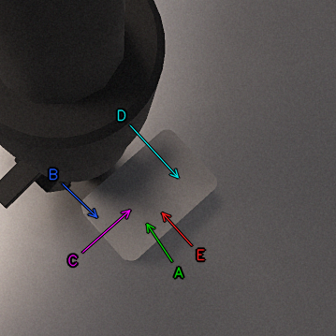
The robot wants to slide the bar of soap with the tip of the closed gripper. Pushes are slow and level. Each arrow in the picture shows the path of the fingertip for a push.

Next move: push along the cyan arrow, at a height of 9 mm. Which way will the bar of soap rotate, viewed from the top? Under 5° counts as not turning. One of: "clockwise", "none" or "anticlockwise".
clockwise
